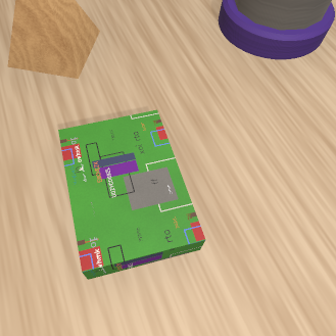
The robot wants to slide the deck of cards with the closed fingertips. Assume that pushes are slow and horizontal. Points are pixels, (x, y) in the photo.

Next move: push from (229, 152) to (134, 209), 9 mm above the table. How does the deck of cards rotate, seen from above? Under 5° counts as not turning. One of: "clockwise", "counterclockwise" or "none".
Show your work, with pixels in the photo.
In the photo, it goes mostly left.
The center of mass is at (125, 187).
The push's line passes below the center of mass.
Pushing left, below the center of mass, turns it clockwise.
Answer: clockwise
